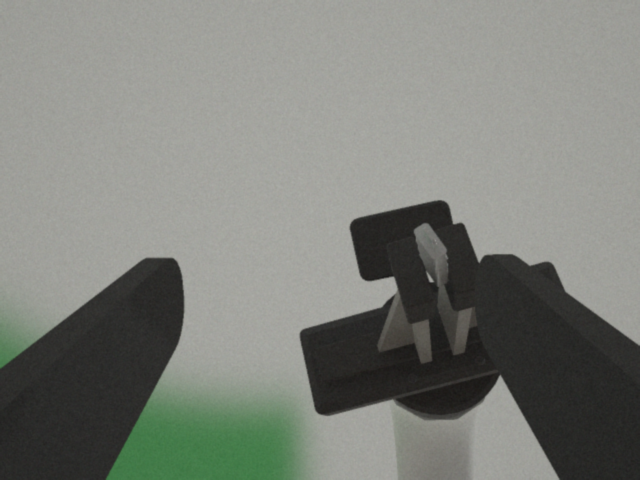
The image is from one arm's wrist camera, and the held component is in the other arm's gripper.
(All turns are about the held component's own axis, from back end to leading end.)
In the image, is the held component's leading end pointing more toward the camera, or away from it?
toward

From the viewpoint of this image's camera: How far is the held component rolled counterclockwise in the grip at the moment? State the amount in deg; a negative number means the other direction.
16

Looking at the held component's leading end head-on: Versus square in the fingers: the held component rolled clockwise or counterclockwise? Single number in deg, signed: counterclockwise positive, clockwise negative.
16
